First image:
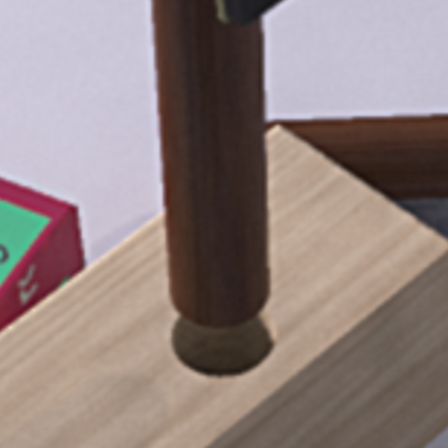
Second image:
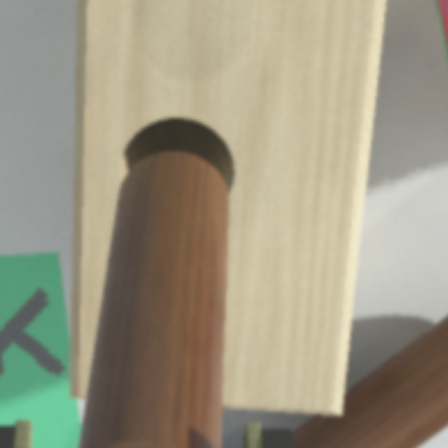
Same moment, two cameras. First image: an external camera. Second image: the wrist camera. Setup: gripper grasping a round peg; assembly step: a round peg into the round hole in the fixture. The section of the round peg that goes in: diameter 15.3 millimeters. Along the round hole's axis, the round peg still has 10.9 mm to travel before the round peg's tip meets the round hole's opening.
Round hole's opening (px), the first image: (223, 336)
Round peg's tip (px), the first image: (219, 289)
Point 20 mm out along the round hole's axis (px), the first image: (215, 249)
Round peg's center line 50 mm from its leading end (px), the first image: (208, 45)
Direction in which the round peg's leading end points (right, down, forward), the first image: [0.05, 0.73, 0.68]
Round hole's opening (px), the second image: (177, 171)
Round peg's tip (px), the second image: (173, 203)
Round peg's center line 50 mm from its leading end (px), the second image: (154, 403)
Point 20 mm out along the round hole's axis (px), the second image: (171, 231)
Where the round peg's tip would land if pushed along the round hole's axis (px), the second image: (176, 171)
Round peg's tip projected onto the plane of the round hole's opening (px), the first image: (223, 336)
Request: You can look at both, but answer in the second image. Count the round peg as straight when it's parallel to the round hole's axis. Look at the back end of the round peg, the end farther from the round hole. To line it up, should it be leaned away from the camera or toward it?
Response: Toward it
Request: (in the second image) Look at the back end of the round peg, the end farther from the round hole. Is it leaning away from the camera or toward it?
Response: Away
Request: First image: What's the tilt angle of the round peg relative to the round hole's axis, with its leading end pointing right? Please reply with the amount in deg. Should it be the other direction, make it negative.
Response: -2
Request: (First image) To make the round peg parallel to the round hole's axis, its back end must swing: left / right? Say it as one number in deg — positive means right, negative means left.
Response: -2
